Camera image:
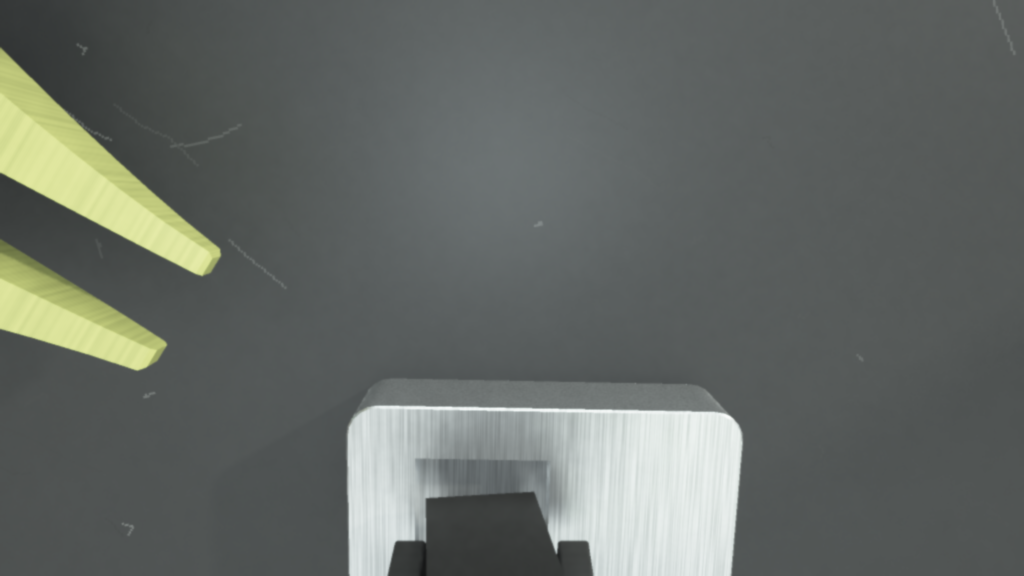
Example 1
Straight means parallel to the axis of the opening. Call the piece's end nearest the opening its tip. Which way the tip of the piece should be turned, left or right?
It should be turned to the right.
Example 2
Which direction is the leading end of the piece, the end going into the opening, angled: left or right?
left
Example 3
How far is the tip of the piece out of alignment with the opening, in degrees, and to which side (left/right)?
6 degrees, left
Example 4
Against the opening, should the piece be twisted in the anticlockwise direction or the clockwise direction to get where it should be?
clockwise
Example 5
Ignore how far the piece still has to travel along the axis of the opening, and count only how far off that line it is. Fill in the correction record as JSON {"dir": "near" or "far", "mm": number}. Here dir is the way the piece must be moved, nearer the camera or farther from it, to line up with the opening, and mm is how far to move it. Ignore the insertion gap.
{"dir": "near", "mm": 2.9}
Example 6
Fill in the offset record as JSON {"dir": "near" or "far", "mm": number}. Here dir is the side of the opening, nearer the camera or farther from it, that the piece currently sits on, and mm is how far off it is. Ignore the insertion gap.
{"dir": "far", "mm": 2.9}
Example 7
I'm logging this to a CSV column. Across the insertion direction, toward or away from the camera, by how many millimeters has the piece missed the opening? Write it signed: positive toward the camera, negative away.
-2.9
